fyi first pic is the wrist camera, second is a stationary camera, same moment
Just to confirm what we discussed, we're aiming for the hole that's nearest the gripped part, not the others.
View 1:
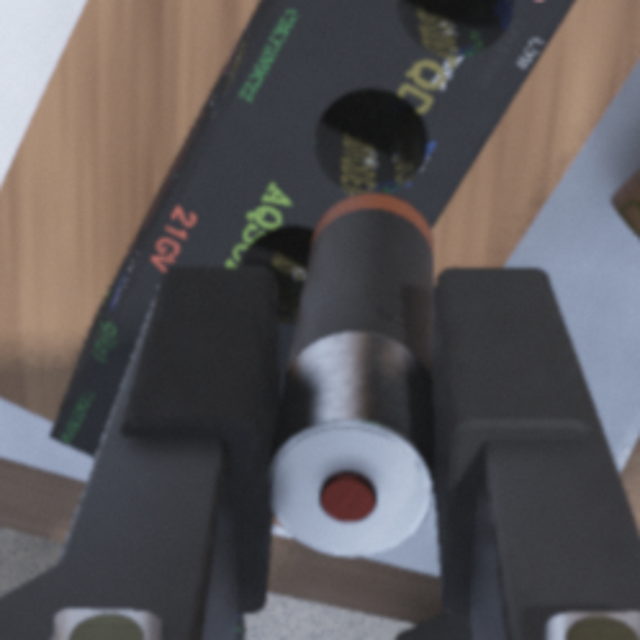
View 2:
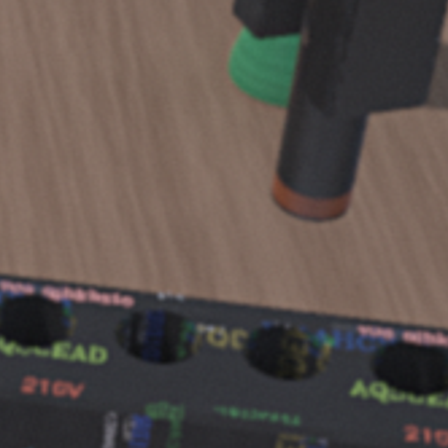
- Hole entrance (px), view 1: [371, 142]
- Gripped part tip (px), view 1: [373, 245]
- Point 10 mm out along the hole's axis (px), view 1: [371, 166]
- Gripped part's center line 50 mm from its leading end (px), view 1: [348, 492]
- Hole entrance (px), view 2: [285, 352]
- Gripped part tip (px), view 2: [310, 198]
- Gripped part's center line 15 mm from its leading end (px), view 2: [324, 131]
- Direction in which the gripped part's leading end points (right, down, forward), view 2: [-0.08, 0.83, 0.55]
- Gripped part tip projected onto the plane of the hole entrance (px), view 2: [287, 351]
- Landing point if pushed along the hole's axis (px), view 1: [371, 146]

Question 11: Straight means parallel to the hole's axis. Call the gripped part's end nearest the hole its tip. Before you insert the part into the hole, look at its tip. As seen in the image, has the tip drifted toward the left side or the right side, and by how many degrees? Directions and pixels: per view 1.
The right side, 3 degrees

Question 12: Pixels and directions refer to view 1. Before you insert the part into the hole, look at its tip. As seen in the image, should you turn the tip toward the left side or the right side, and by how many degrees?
The left side, 3 degrees

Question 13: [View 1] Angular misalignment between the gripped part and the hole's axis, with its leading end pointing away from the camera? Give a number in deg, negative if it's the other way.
-1

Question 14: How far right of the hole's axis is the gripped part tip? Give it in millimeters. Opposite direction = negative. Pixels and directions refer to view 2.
0
